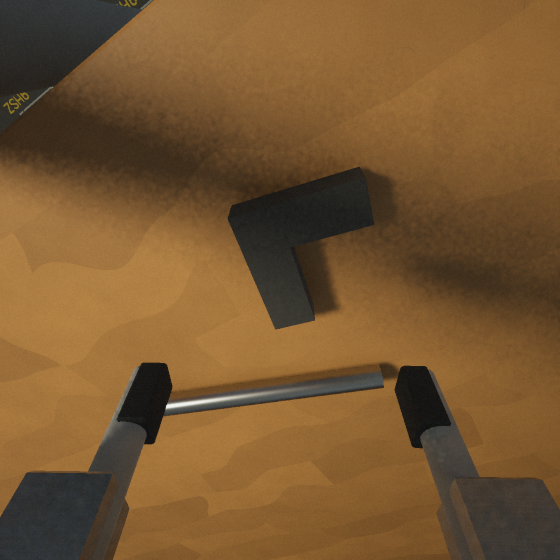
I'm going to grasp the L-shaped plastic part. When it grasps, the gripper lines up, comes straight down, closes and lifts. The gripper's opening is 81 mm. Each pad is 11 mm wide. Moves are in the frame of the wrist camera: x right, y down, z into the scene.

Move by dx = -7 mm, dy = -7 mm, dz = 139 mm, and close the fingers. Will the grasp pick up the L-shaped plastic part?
No.

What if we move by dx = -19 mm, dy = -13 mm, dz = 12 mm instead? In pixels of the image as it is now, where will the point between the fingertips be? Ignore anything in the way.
[235, 336]

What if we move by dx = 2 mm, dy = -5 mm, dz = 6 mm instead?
[289, 357]
